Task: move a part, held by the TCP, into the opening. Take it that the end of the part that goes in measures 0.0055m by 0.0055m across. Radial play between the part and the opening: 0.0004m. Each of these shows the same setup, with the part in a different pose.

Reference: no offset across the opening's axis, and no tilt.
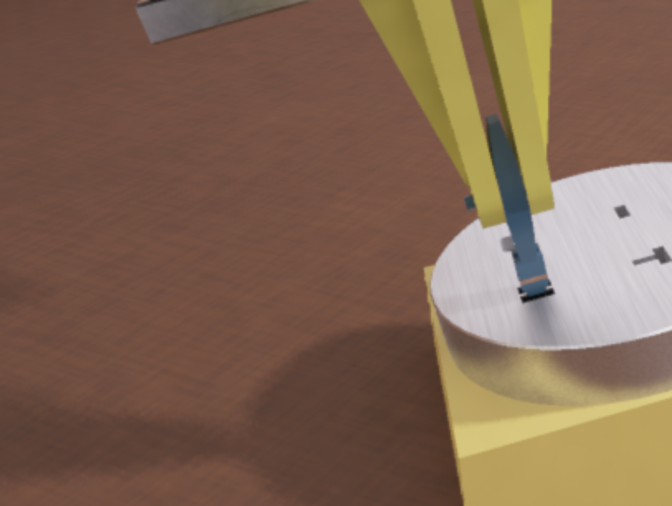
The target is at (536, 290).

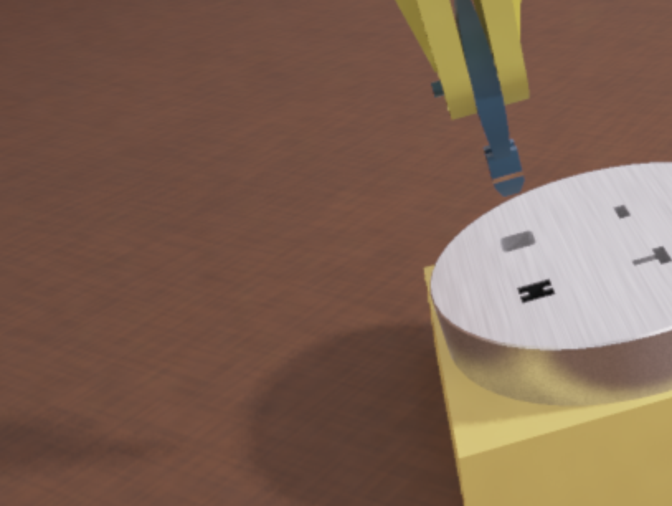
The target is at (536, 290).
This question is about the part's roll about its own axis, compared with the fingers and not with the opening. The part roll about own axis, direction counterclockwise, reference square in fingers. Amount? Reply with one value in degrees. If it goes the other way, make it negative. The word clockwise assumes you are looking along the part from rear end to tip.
0
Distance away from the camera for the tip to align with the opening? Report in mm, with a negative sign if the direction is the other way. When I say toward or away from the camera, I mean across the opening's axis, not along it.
0.3
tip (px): (510, 191)
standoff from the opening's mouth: 21.0 mm

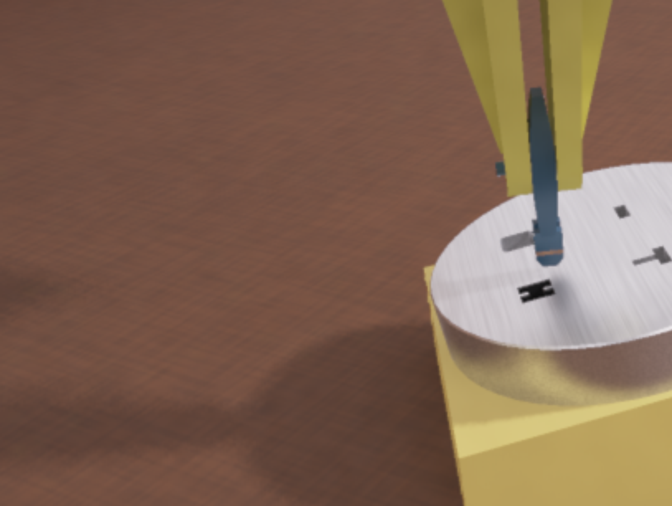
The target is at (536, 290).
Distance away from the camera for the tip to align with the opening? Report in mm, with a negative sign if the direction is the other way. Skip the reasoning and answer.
-6.3
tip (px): (549, 262)
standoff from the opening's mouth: 2.1 mm

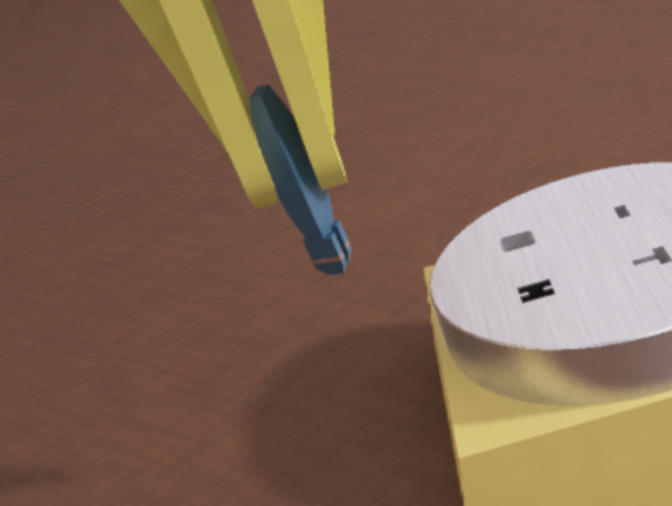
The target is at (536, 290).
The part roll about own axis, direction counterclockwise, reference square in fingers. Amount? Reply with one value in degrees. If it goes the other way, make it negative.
-24
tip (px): (338, 269)
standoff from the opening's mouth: 15.9 mm

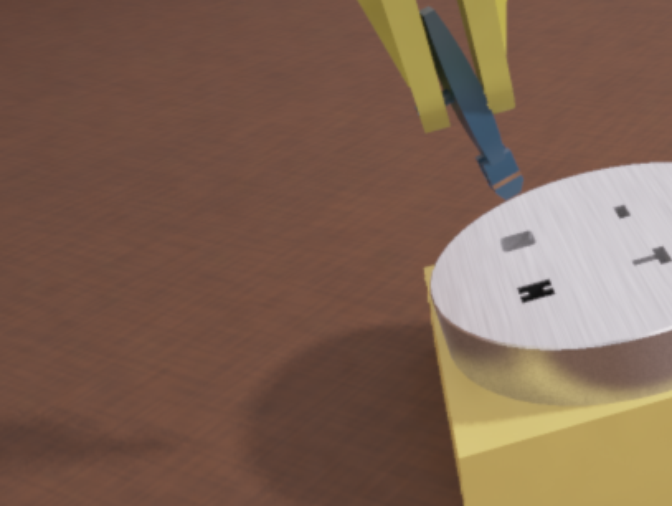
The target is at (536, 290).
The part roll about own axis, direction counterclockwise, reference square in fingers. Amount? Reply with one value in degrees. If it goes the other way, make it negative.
10
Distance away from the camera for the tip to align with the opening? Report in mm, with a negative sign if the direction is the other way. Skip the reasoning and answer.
-1.2
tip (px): (511, 194)
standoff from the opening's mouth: 20.0 mm
